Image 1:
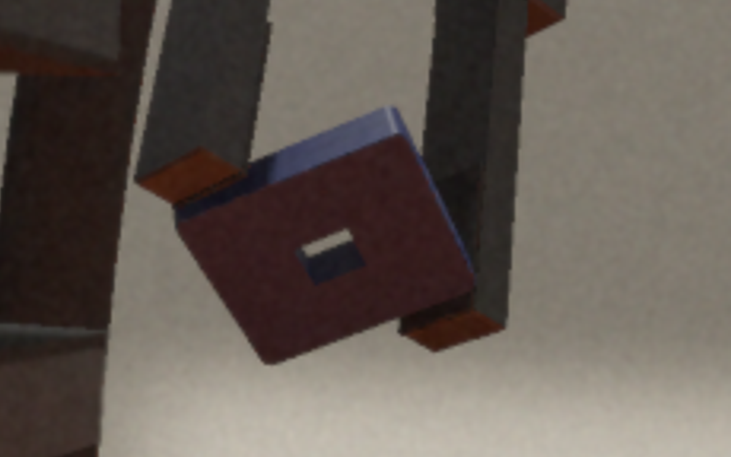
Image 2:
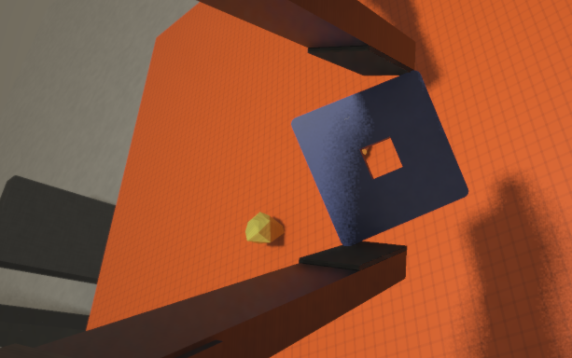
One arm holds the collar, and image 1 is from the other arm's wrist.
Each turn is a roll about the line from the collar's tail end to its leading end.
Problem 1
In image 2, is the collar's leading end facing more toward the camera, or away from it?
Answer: away
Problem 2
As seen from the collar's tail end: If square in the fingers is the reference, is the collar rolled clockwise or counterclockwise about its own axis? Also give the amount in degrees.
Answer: 25° counterclockwise
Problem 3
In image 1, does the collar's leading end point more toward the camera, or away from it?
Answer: toward
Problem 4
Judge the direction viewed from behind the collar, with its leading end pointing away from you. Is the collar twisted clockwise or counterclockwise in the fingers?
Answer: counterclockwise
